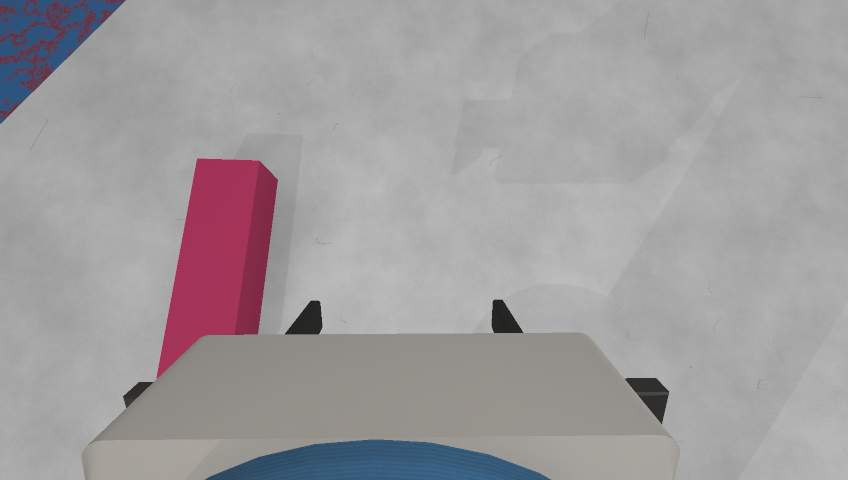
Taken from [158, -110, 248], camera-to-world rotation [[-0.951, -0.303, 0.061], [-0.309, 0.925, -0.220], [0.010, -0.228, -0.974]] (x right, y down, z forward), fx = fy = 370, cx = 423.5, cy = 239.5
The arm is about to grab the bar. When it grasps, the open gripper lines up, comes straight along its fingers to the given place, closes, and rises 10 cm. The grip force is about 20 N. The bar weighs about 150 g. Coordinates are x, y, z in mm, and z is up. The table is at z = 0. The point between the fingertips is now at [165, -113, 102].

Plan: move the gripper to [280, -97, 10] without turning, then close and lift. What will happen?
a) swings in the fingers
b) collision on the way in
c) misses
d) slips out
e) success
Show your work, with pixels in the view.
Open fingertips: [180, 286] and [285, 286]
Their height above the table: 10 mm
Way in: clear.
The fingers overlap it by 28 mm from their tips.
Width at the pads: 38 mm
Once gripped, the pads press on it head-on.
Weight: about 150 g
Center of mass: [225, 266]
The pads can hold that.
Answer: e
